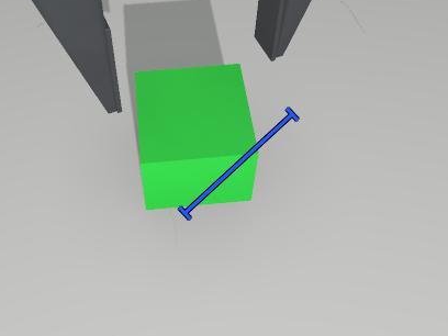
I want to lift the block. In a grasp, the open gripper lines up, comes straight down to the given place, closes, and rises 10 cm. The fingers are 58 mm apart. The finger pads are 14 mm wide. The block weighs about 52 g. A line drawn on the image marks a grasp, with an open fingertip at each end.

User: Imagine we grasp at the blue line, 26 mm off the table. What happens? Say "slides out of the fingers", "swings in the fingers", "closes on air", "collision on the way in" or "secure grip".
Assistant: slides out of the fingers
